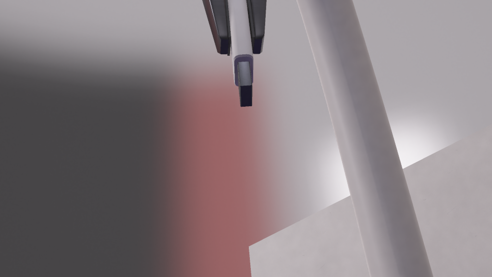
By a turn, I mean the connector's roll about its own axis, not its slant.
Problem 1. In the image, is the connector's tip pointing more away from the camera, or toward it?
toward

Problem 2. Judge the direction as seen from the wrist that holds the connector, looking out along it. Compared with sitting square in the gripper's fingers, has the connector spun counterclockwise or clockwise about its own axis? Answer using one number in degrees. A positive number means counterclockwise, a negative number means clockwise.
-5

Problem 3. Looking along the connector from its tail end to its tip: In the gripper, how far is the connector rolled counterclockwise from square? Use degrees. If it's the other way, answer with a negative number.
-5
